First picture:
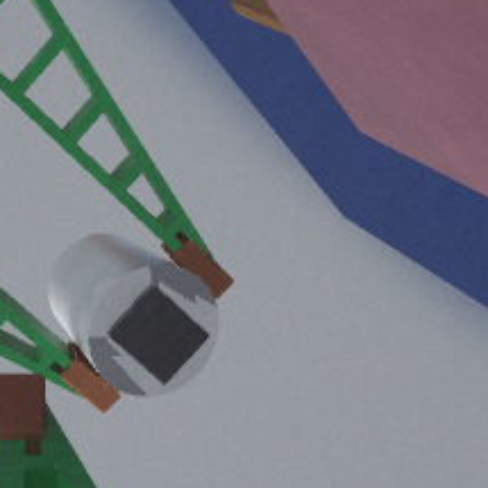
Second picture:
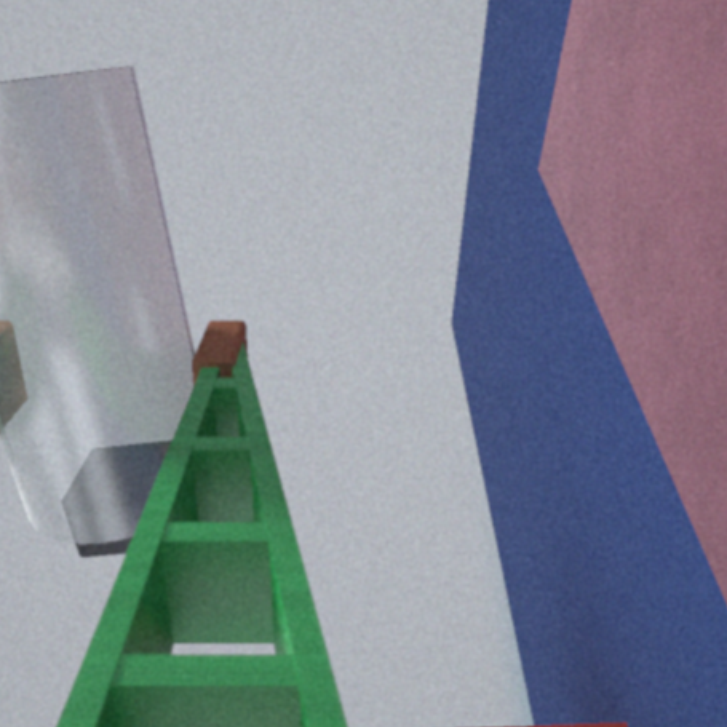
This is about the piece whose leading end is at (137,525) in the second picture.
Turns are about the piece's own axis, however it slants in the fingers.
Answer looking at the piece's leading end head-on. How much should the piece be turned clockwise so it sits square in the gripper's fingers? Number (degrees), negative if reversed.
0
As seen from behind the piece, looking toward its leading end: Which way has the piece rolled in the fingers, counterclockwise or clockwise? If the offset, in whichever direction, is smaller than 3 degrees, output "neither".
neither
